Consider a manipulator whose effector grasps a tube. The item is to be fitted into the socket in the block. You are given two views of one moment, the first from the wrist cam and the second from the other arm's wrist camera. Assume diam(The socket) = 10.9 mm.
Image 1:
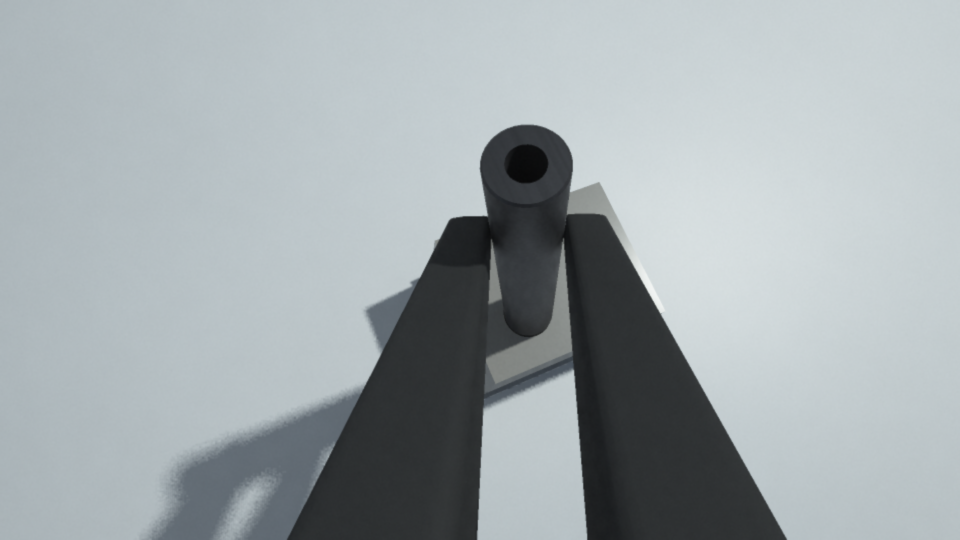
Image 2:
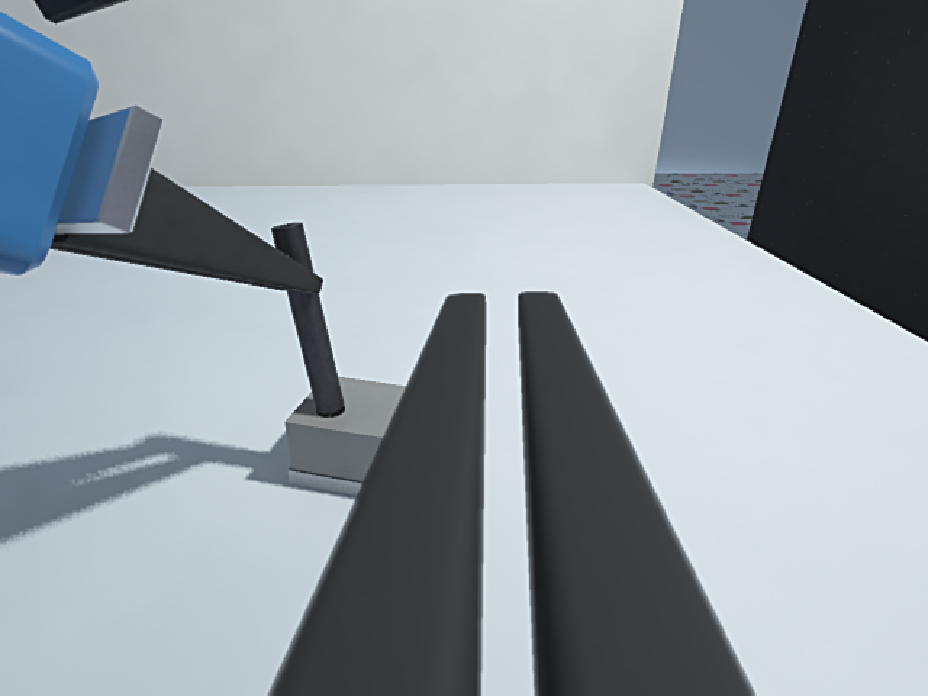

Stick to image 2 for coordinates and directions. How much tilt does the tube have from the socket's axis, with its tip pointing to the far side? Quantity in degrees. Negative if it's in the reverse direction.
-9.2
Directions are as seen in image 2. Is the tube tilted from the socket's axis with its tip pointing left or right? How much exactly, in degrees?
6.3° right
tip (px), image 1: (528, 312)
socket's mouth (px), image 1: (527, 313)
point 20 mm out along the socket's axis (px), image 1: (546, 289)
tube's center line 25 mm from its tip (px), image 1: (527, 278)
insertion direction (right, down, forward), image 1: [-0.13, 0.30, 0.95]
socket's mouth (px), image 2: (330, 409)
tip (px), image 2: (330, 407)
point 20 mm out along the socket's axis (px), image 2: (325, 364)
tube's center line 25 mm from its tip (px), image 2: (315, 346)
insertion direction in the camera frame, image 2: [-0.02, 0.88, 0.47]
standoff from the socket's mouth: 1.2 mm
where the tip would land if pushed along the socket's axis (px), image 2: (330, 409)
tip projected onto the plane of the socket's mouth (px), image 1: (527, 313)
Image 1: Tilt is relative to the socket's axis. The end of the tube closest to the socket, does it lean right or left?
It leans right.
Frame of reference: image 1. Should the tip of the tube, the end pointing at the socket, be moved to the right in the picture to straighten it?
No
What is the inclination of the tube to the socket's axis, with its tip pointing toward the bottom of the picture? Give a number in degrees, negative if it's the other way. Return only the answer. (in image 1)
0.7
